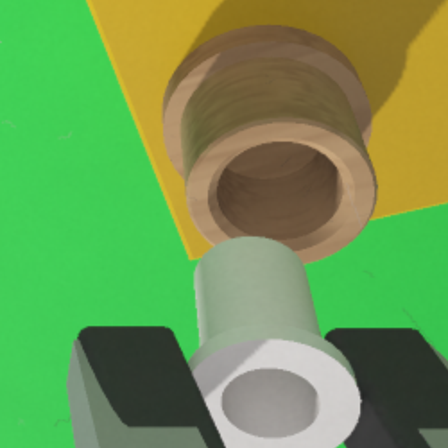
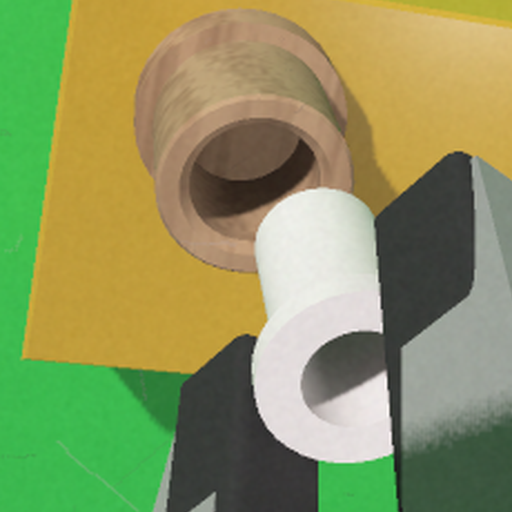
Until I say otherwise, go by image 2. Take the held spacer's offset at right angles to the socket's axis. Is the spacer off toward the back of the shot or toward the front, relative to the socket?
Toward the front
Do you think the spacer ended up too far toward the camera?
Yes
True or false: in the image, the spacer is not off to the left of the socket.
True
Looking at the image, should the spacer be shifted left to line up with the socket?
Yes
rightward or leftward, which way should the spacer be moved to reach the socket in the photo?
leftward
